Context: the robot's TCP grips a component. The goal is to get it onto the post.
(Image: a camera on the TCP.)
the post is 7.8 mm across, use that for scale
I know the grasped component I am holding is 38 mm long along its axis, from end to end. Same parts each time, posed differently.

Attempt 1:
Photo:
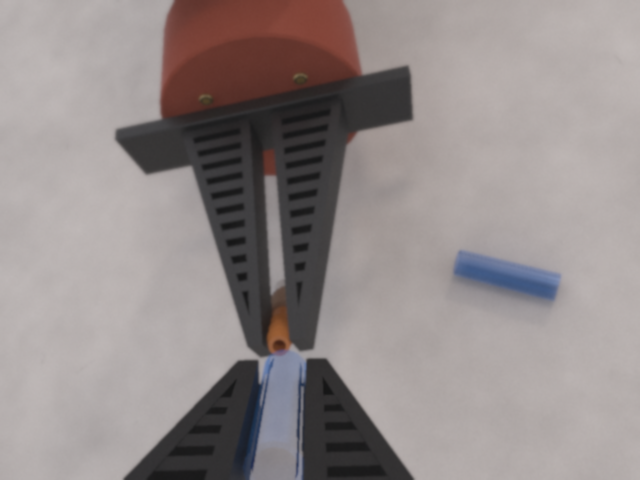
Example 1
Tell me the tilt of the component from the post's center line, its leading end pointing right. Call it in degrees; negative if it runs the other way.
0

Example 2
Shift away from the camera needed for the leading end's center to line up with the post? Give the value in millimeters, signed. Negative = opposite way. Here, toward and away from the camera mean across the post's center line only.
+3.7

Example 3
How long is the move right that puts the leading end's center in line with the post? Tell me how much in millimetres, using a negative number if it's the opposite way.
-2.4

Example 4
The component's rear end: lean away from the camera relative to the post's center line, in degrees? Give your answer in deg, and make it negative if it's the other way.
0

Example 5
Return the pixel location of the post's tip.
[279, 346]

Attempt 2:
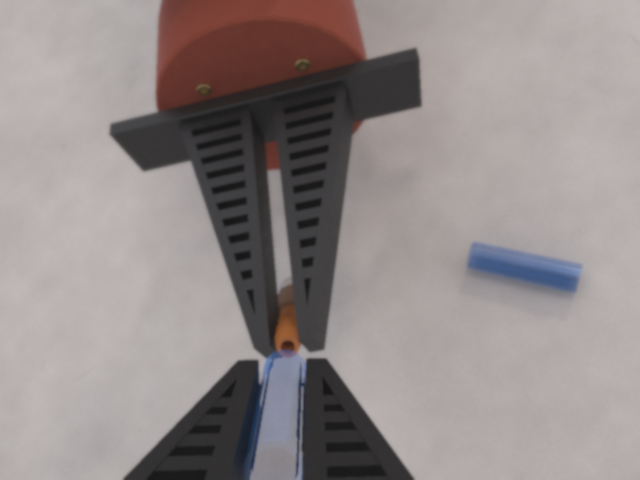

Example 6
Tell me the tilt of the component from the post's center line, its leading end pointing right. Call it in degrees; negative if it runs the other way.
0

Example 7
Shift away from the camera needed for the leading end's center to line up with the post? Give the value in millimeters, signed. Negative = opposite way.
0.0

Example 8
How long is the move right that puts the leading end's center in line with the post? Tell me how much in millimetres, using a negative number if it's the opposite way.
0.0

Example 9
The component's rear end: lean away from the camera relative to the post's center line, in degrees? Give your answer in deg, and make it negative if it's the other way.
0

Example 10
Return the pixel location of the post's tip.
[287, 347]

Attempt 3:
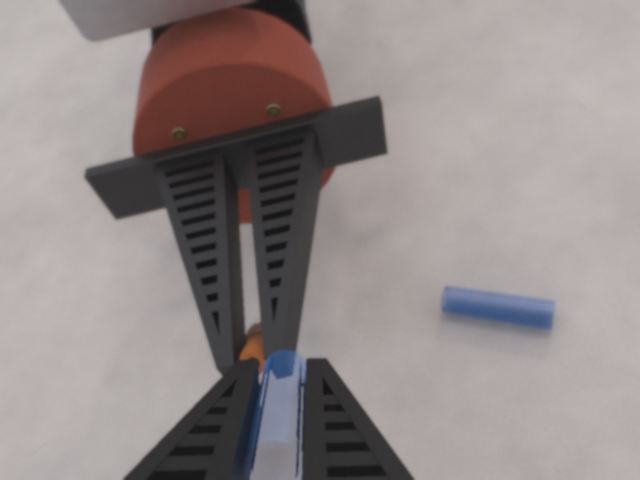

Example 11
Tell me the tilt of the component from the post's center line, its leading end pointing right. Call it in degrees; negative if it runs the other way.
+2

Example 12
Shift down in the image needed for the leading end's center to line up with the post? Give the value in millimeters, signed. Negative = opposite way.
0.0

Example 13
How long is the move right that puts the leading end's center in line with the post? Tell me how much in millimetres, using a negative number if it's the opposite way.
-8.4

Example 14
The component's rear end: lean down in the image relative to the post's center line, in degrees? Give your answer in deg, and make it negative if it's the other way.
+13

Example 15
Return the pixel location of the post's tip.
[252, 364]

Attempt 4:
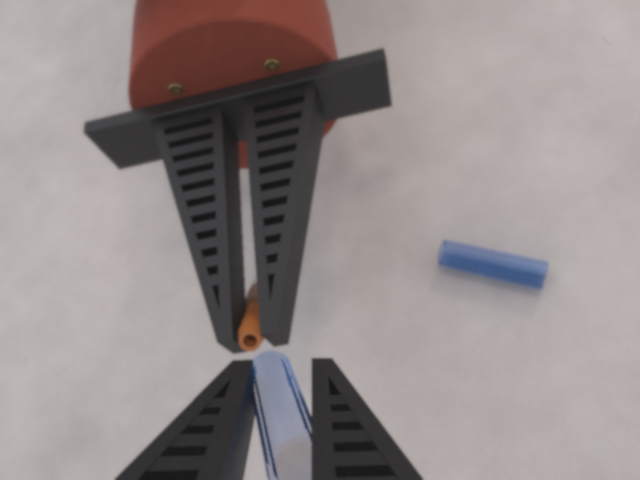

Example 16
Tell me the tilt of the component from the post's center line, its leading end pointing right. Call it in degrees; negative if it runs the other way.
-11

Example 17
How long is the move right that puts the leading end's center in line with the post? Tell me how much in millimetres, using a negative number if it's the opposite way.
-6.6

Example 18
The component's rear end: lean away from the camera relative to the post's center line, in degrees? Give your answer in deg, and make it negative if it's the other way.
-3

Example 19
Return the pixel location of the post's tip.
[250, 341]

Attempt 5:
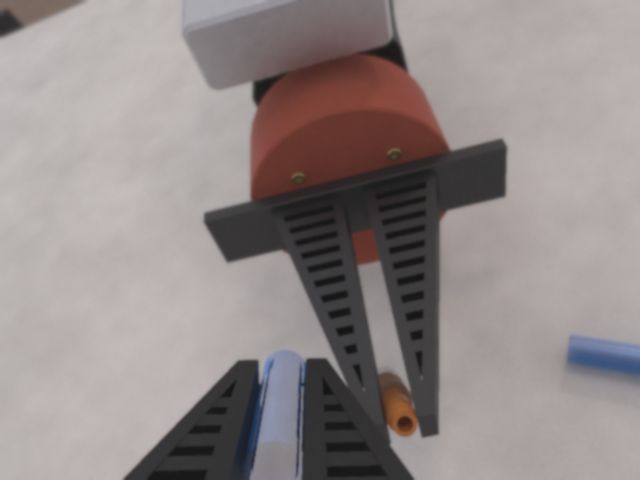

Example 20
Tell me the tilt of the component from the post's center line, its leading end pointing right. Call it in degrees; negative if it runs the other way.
-2

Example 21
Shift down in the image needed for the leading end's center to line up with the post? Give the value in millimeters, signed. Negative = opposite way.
+13.0

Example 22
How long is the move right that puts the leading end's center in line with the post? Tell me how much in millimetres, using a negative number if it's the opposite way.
+28.8

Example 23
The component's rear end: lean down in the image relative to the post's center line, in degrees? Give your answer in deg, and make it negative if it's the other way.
+16

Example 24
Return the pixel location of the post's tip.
[405, 424]

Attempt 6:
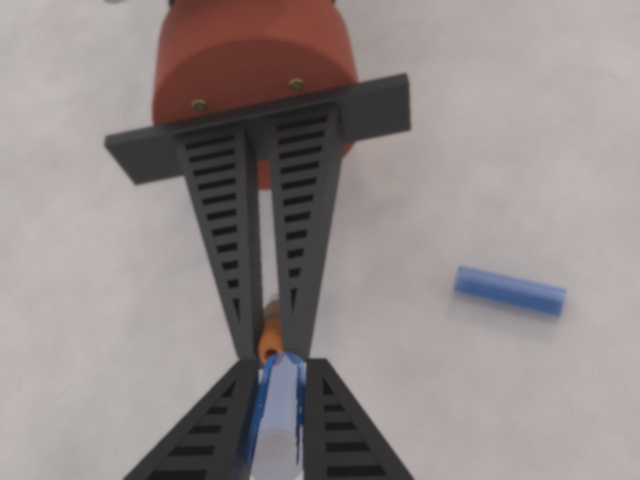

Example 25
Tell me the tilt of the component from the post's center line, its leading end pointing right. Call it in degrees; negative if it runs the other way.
0

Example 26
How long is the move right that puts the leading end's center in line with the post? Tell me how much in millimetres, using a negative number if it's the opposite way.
-3.8

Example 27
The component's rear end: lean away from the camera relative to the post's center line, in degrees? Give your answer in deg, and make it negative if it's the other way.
0

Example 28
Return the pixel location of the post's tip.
[271, 355]

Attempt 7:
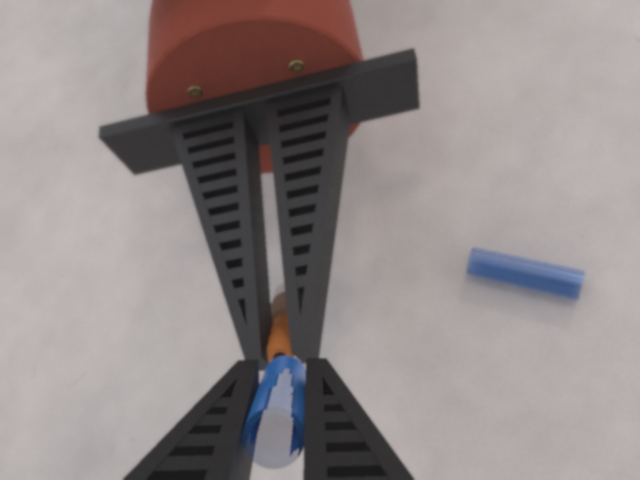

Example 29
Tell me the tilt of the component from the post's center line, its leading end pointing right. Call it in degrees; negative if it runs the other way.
+1

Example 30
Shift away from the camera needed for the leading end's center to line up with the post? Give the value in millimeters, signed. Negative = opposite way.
-0.6

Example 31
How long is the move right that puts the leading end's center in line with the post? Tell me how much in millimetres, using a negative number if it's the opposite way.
-1.8

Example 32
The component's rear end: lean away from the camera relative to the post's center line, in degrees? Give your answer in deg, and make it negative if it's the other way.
-11

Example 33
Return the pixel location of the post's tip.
[280, 359]

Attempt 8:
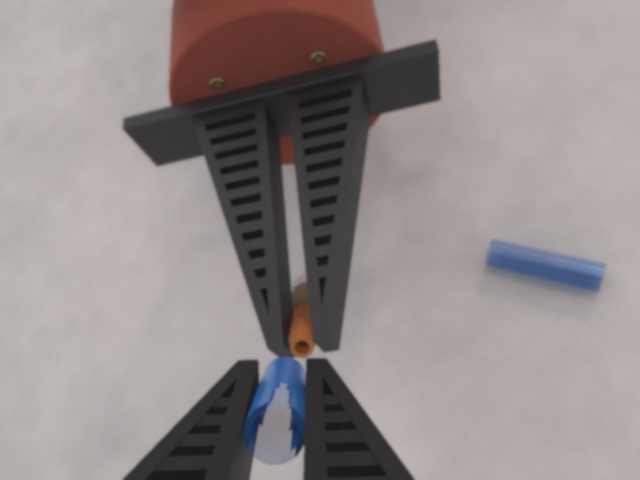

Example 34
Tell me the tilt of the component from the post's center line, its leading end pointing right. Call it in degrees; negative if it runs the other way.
0

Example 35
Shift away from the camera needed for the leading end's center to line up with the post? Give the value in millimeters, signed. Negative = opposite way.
-3.3

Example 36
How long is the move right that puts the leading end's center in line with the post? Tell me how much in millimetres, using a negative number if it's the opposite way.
+3.3

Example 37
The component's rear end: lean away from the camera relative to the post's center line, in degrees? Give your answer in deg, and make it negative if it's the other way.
-14

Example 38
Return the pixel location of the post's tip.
[302, 347]
